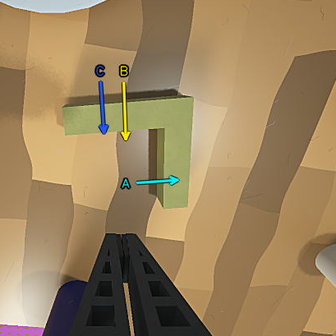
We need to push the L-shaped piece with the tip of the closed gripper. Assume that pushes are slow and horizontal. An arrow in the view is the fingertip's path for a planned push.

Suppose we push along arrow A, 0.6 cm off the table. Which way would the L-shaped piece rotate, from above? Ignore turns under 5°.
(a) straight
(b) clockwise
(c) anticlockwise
c
